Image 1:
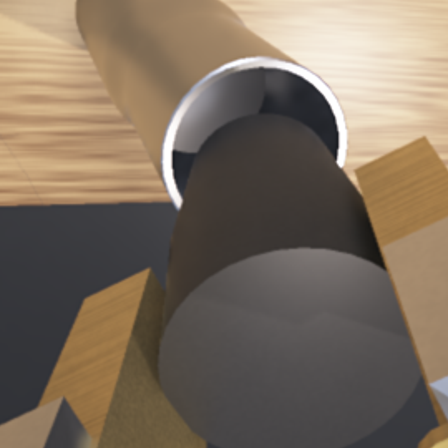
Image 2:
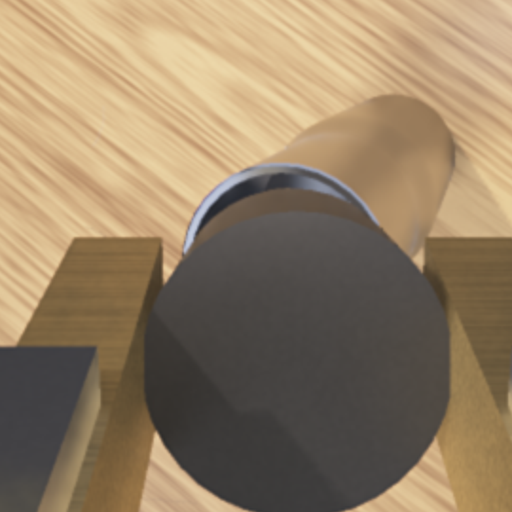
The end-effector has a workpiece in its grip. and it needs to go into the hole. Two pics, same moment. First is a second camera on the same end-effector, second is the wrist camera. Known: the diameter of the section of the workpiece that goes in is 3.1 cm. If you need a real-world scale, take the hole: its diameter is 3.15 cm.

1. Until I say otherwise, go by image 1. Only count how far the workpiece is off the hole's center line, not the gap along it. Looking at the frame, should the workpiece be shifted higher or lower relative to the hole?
Higher
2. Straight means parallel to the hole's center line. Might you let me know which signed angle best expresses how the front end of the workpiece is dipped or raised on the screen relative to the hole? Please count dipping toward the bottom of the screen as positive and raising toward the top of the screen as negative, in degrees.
-8°
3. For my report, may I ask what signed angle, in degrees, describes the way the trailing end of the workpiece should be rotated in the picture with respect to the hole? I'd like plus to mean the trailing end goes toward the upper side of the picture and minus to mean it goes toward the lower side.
+8°
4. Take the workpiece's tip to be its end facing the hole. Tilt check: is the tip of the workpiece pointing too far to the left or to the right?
right
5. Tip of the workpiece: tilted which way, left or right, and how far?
12° to the right
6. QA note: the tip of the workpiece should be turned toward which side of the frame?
Left
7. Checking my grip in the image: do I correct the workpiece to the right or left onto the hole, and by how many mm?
Right, 1 mm
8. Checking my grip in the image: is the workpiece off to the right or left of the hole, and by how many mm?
Left, 1 mm
